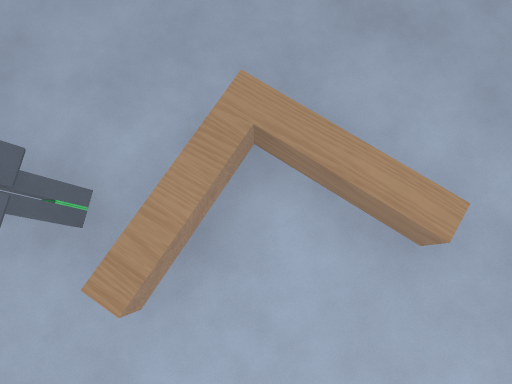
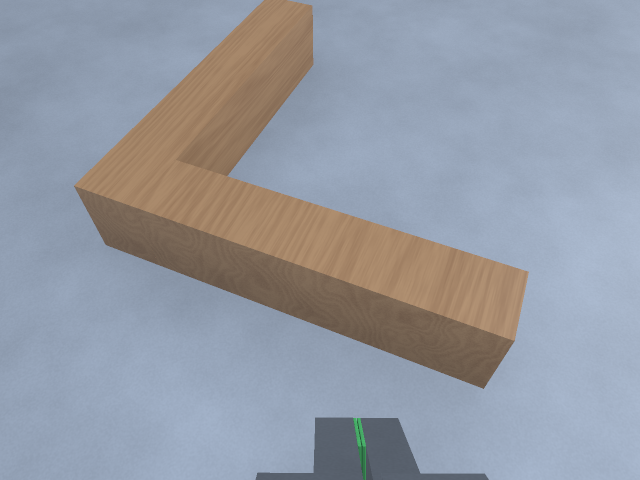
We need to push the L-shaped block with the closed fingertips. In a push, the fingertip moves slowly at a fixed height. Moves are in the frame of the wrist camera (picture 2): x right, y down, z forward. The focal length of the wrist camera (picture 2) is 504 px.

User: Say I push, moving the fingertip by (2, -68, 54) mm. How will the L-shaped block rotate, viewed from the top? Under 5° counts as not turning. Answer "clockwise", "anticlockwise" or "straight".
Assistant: anticlockwise
